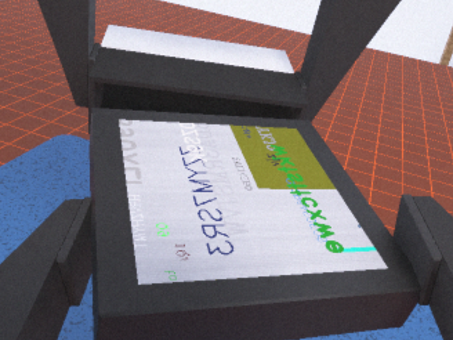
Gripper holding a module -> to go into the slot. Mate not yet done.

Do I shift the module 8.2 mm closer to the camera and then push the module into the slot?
Not yet. That move goes the wrong way. Tilt the module's rear end 10° left, pivoting on its leading end. Move the module 8.2 mm farther from the camera. Then push it straight in.

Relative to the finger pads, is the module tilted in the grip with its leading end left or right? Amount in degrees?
left, 16°

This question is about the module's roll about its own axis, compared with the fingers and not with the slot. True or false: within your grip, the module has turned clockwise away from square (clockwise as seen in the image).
True

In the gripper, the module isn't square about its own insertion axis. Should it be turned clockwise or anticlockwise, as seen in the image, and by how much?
anticlockwise, 15°

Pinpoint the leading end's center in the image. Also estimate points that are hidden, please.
(204, 133)

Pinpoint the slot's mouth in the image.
(198, 119)

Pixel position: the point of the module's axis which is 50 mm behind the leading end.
(262, 287)

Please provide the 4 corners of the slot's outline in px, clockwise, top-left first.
(94, 81), (302, 108), (288, 151), (93, 130)

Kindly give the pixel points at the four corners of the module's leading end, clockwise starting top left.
(91, 106), (309, 119), (296, 154), (89, 148)

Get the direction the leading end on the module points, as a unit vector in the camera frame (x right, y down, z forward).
[-0.25, -0.57, 0.78]

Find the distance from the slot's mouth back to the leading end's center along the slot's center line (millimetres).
20.4 mm

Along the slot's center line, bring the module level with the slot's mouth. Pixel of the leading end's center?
(202, 95)

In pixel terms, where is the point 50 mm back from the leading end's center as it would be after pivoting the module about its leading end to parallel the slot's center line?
(214, 290)
